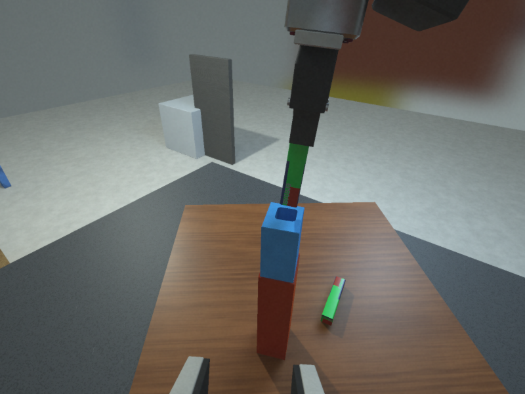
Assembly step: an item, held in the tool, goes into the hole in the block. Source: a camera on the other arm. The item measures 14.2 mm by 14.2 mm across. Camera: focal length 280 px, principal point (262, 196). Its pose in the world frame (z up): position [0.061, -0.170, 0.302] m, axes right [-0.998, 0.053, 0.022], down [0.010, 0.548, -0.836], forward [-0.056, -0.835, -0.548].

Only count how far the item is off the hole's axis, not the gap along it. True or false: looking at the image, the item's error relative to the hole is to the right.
True
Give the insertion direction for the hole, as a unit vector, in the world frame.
[0.00, 0.00, -1.00]
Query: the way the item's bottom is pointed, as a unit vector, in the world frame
[0.09, 0.07, -0.99]
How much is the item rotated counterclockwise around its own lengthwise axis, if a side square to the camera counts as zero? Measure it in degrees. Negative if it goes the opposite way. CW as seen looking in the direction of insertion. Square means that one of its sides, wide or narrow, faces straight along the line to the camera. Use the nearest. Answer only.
-2
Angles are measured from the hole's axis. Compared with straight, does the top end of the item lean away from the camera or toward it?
away
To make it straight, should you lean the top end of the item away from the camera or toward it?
toward
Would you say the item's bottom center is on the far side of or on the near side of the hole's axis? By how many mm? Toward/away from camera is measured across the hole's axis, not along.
1.1 mm to the far side
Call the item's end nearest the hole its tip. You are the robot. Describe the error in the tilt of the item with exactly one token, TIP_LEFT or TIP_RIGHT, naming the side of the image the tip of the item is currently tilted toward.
TIP_LEFT
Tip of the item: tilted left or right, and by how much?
Left by 4°
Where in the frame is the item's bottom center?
(289, 201)
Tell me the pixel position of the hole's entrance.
(286, 214)
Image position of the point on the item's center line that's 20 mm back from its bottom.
(293, 180)
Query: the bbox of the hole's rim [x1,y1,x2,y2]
[274, 206, 298, 222]
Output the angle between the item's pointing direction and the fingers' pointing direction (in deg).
0
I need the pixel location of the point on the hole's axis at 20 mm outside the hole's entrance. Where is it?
(288, 194)
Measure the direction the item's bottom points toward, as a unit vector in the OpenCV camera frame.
[-0.11, 0.87, 0.48]
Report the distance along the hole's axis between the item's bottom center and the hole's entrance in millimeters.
11.8 mm
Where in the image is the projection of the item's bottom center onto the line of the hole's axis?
(287, 202)
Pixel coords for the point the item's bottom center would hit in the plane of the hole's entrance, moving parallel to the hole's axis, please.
(288, 213)
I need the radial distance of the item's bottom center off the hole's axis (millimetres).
1.9
